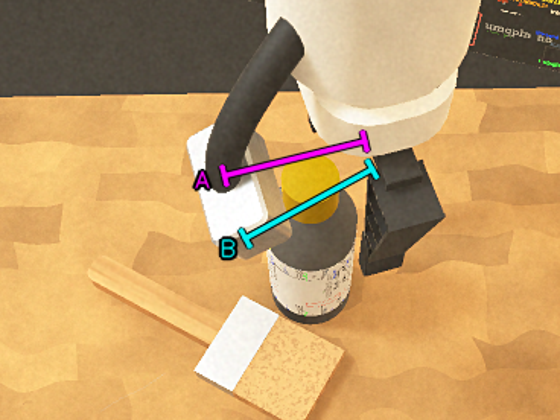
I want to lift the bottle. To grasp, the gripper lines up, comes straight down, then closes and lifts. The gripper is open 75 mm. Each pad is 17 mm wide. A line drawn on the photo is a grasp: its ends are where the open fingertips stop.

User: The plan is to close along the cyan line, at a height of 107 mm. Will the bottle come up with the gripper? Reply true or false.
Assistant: true
